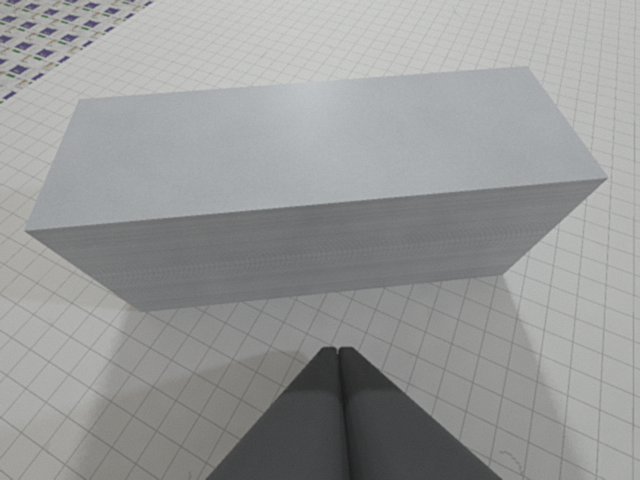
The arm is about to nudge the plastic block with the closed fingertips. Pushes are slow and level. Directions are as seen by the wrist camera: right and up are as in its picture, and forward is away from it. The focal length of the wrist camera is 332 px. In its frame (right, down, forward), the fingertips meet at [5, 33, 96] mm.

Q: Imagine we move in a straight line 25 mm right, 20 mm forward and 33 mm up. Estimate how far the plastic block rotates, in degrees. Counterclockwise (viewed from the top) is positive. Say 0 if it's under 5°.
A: 12

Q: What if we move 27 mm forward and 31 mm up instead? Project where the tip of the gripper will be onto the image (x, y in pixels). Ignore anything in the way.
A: [333, 244]

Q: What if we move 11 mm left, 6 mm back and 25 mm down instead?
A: [297, 453]

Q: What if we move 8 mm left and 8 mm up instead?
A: [309, 325]
